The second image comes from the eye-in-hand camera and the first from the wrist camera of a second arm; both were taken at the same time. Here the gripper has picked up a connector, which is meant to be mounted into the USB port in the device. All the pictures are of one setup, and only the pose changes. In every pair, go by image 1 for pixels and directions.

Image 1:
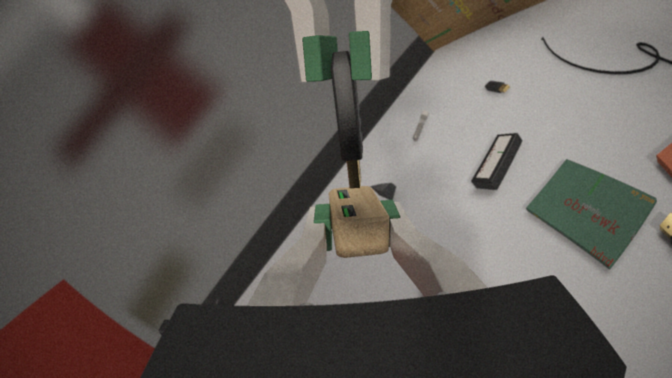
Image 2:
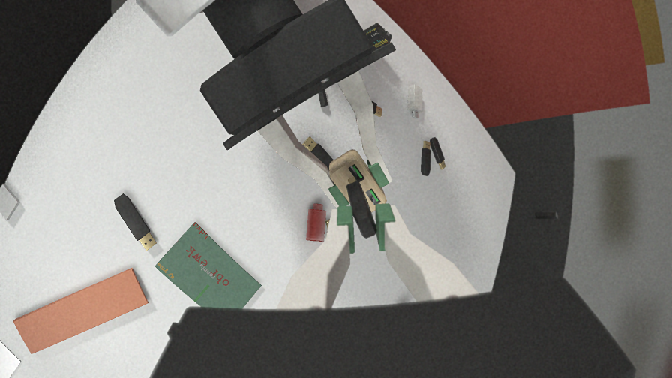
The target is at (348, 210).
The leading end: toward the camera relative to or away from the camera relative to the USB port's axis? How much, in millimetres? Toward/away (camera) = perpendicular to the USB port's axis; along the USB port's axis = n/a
away, 2.1 mm

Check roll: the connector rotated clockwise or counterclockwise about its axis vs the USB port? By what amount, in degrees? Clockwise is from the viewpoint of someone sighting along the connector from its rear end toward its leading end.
clockwise, 11 degrees

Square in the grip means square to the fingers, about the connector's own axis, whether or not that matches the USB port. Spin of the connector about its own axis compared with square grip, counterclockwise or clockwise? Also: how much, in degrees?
counterclockwise, 19 degrees

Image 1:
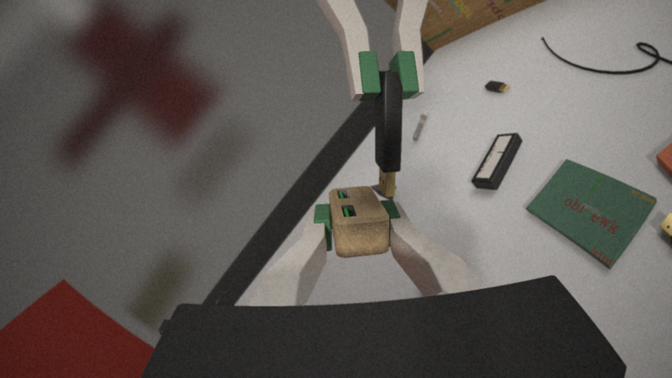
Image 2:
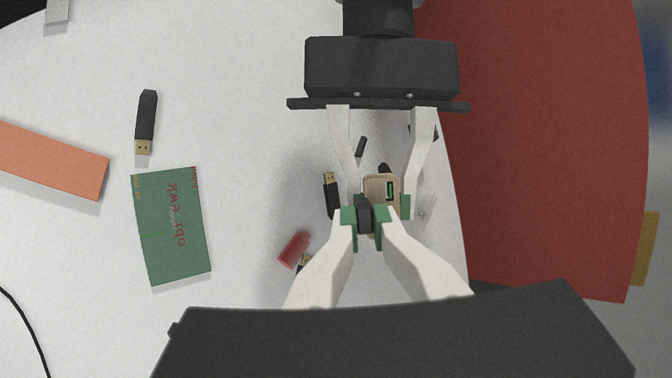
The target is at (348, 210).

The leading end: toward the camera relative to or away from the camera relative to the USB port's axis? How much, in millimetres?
away, 12.5 mm

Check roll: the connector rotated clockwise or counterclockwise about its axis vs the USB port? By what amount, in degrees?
counterclockwise, 2 degrees

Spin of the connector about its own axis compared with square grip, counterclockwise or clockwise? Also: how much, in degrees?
counterclockwise, 2 degrees

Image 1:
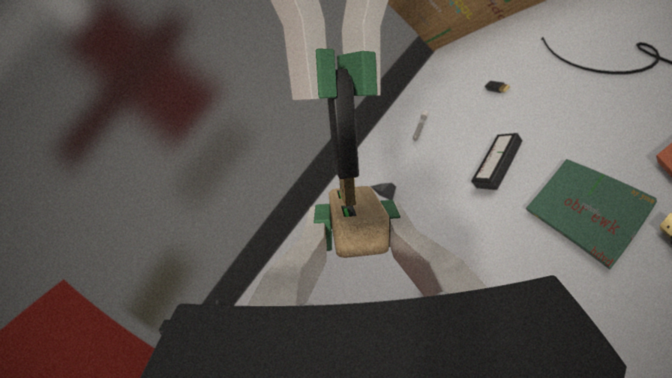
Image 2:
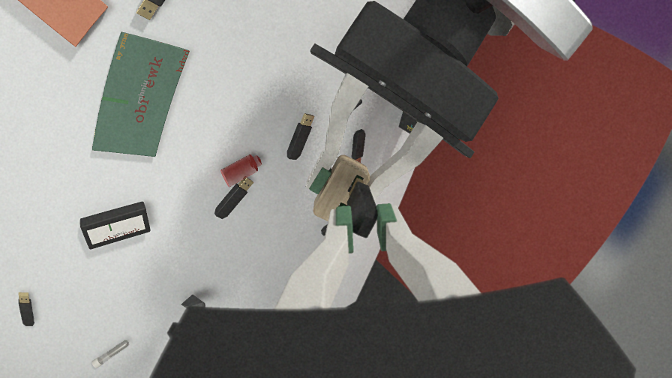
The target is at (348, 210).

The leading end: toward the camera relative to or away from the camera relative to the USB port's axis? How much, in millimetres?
0.0 mm

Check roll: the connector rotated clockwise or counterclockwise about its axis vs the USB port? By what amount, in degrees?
counterclockwise, 4 degrees

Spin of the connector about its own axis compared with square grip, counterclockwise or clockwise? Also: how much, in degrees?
clockwise, 28 degrees

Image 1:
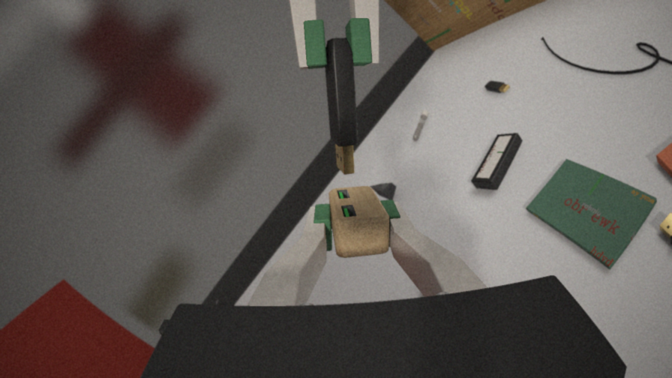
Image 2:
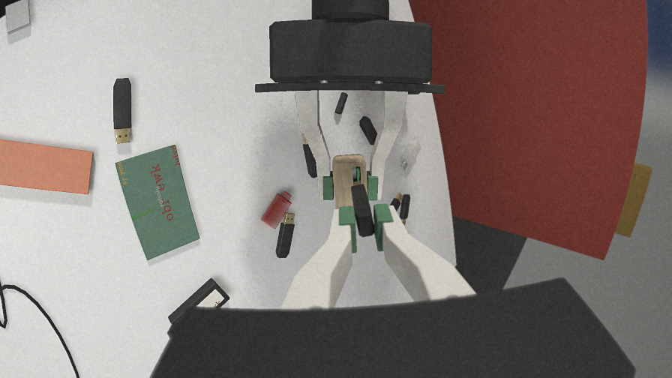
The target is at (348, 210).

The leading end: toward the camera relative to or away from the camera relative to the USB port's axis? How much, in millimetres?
away, 3.9 mm

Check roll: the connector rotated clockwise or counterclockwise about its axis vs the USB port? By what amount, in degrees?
counterclockwise, 8 degrees

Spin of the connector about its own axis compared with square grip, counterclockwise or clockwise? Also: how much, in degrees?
counterclockwise, 8 degrees

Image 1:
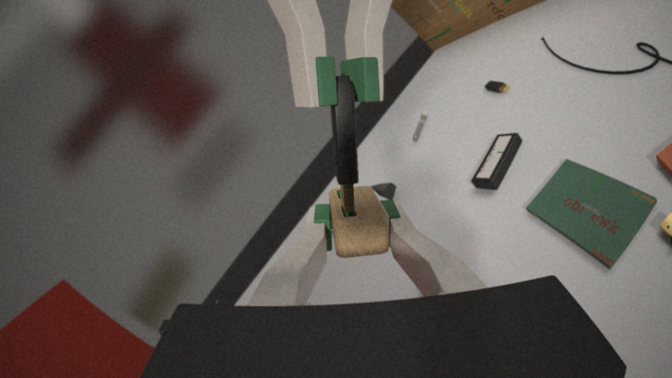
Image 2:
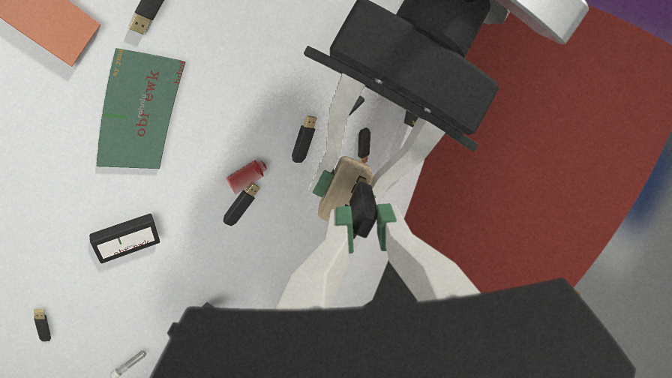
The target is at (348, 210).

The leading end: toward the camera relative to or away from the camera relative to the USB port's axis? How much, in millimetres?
0.0 mm

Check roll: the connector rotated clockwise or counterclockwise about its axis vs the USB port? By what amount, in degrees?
0 degrees

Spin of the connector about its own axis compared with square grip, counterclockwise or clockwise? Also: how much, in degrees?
clockwise, 28 degrees

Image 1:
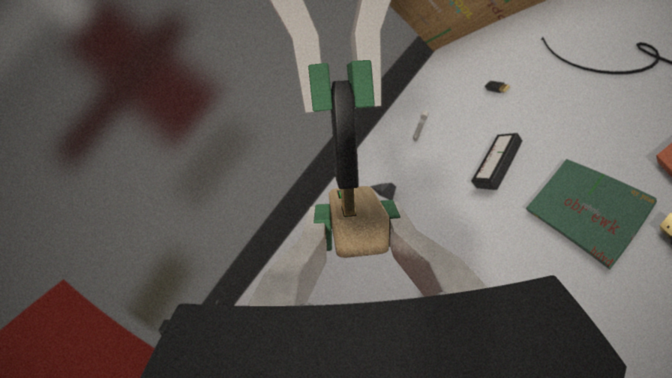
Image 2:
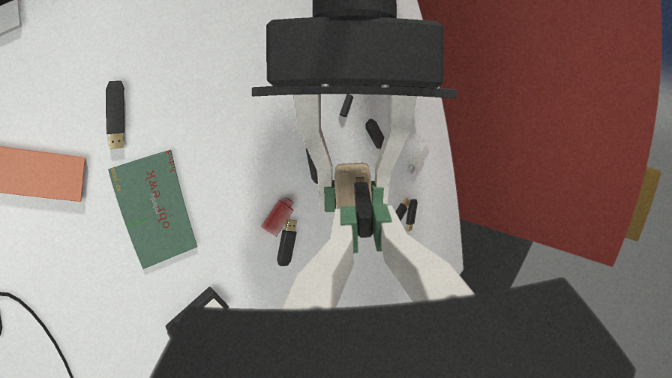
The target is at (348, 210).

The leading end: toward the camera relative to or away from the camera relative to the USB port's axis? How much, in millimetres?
toward, 0.1 mm

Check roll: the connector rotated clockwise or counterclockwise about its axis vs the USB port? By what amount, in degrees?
0 degrees

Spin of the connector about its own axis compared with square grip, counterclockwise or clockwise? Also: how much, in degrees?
0 degrees
